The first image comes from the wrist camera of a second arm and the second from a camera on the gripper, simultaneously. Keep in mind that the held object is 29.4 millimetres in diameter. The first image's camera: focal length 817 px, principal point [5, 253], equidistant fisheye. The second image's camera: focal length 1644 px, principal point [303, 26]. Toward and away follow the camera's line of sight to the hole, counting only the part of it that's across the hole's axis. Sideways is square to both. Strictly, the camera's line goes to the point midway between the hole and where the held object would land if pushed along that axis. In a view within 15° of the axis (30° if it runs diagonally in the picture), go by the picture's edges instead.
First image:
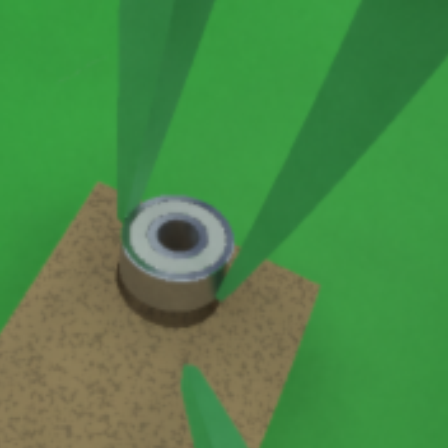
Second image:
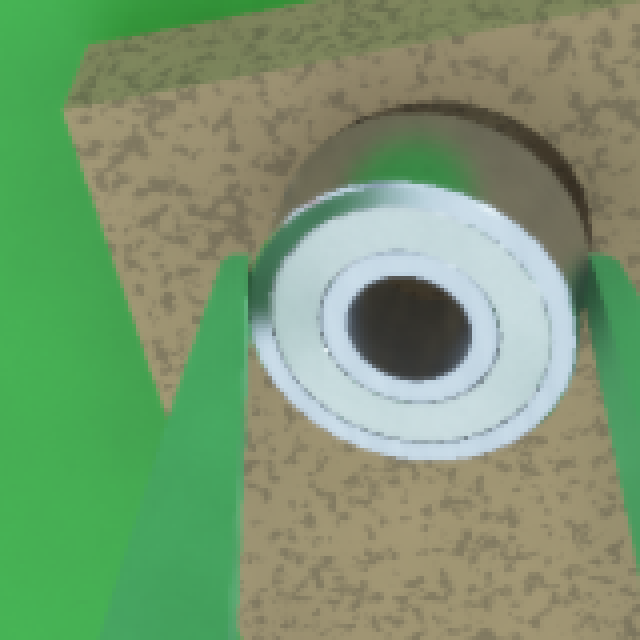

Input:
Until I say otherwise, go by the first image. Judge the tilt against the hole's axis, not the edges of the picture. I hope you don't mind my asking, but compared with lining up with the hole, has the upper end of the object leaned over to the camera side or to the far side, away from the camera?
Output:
Far side
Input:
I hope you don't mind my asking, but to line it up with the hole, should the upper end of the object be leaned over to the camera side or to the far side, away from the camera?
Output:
Camera side
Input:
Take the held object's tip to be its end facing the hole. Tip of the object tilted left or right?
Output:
Right
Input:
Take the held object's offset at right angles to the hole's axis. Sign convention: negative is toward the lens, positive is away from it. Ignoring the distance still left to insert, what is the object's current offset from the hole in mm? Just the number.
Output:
1.4
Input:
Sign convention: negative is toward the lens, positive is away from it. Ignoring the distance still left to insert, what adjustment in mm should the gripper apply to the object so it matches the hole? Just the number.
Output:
-1.4
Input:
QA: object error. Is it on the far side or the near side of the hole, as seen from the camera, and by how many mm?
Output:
Far side, 1.4 mm
